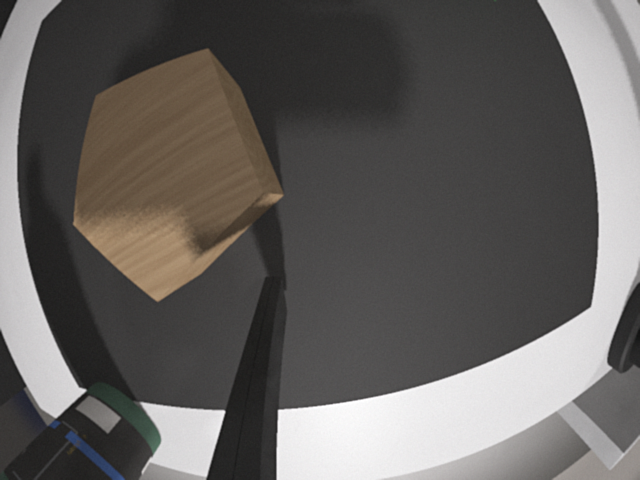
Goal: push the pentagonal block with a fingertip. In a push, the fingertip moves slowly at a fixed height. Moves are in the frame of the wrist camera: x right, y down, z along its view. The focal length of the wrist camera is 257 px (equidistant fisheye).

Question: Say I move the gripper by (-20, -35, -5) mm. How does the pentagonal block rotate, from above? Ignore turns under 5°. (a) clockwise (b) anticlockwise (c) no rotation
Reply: b

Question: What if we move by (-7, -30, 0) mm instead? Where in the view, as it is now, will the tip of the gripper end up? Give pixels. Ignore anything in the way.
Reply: (258, 208)

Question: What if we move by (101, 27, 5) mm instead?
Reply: (500, 336)
